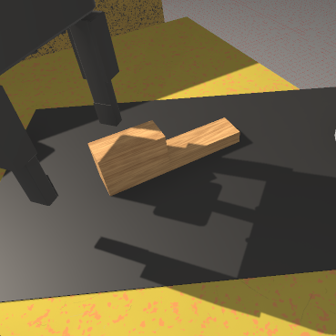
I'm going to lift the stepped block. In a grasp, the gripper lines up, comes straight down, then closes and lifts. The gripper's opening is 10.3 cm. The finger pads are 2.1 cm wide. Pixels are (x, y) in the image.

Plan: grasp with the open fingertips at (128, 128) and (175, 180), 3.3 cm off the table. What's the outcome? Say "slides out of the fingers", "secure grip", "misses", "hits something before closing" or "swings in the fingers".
secure grip
